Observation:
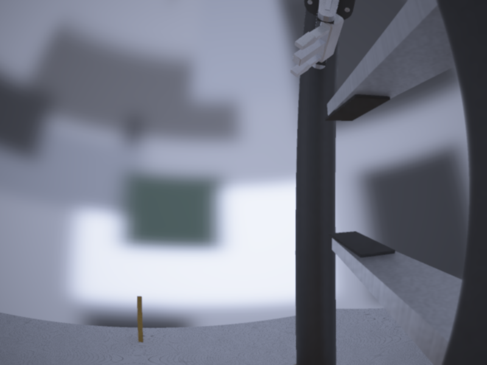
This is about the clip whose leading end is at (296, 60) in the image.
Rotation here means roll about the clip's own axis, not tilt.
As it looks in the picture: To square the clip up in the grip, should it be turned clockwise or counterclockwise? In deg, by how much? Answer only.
5° counterclockwise
